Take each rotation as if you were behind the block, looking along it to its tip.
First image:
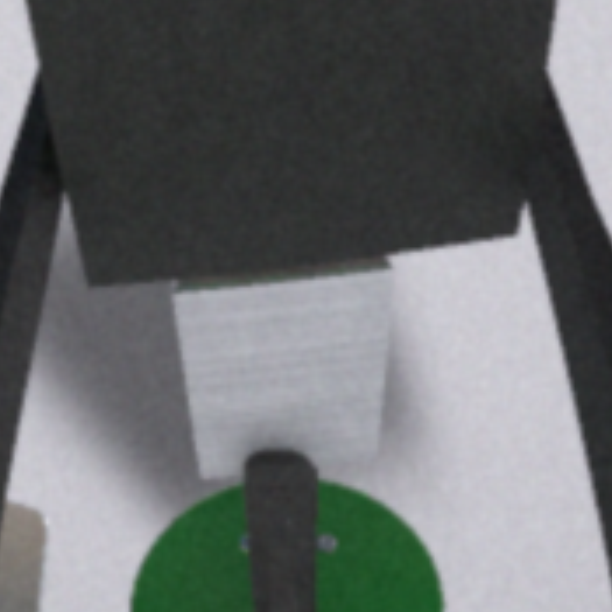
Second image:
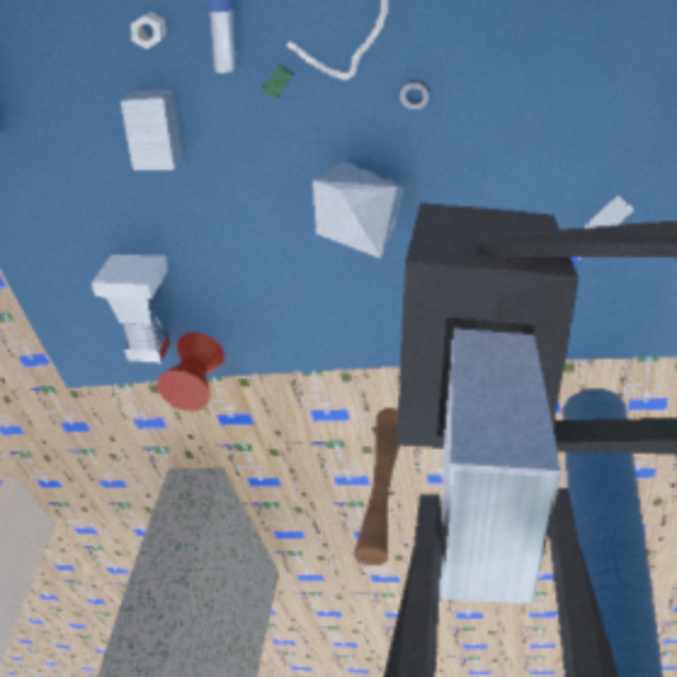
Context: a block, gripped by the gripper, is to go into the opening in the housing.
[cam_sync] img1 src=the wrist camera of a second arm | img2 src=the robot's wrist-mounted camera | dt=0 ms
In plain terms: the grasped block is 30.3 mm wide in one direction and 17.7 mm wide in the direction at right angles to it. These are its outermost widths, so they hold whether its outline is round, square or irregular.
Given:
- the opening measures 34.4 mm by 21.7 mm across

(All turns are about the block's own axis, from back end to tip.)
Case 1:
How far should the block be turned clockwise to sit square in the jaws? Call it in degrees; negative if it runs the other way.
-8
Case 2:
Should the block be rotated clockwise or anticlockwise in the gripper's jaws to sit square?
anticlockwise
